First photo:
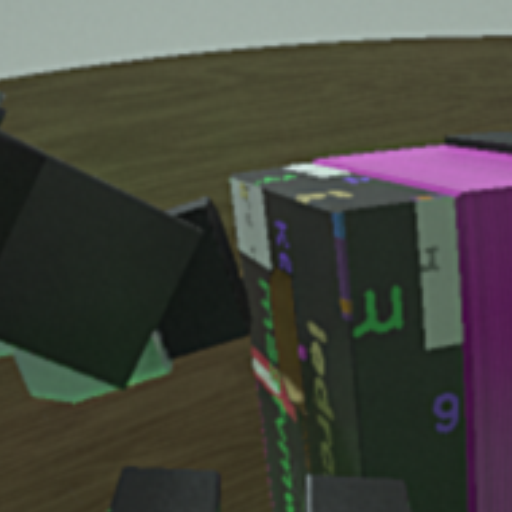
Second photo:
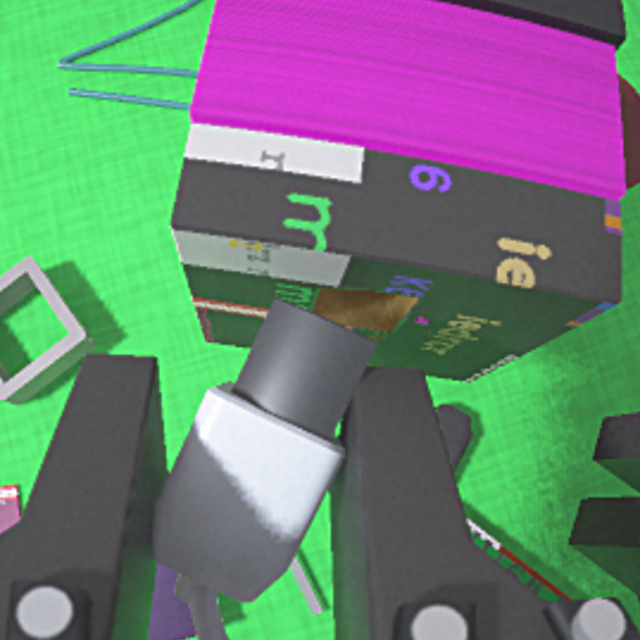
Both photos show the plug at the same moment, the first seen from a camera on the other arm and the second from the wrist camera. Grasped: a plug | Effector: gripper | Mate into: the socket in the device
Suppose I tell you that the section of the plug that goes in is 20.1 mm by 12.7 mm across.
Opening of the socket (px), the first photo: [285, 336]
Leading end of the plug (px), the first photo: [230, 261]
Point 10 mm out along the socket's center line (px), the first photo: [219, 348]
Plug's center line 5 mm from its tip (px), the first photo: [198, 271]
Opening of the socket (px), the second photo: [359, 309]
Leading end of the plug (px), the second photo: [322, 321]
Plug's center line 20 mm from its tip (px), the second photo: [255, 464]
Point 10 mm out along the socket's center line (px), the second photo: [351, 377]
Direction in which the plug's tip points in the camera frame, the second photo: [0.43, -0.90, -0.02]
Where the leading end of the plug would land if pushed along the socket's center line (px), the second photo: [328, 280]
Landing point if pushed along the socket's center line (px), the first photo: [266, 255]
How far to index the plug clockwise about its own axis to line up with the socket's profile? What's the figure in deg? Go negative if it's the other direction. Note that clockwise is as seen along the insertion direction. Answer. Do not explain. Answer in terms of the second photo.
0
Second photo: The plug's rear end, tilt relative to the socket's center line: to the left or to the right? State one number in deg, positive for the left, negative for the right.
+18
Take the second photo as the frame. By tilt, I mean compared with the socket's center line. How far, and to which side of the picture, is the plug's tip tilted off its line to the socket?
18° to the right
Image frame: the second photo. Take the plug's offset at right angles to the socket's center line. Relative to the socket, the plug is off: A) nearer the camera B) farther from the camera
A
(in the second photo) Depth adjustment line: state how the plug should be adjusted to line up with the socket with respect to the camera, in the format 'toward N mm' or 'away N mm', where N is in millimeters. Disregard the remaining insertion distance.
away 11.7 mm
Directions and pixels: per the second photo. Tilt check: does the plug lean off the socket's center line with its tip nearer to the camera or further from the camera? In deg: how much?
10° nearer
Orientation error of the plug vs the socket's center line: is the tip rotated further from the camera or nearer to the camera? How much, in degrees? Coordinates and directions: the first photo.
19° nearer
